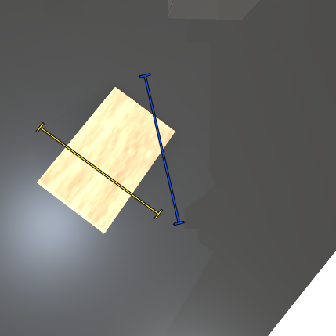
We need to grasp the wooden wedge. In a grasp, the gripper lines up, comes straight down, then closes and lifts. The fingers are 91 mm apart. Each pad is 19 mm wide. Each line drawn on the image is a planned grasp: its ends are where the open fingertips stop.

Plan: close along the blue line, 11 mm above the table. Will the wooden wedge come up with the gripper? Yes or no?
No
